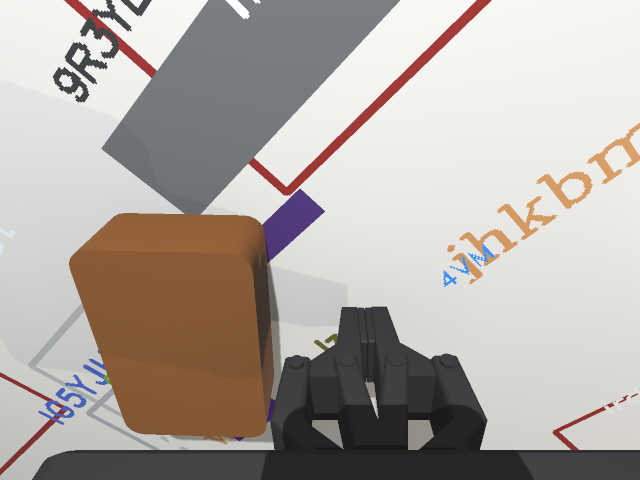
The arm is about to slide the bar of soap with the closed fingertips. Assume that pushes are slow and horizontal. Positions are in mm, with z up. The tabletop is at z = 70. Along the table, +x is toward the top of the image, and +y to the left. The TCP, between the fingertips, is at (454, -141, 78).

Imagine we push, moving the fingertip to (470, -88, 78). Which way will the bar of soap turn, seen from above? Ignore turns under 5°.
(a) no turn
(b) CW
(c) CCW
c

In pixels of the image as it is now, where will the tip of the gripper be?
(218, 291)
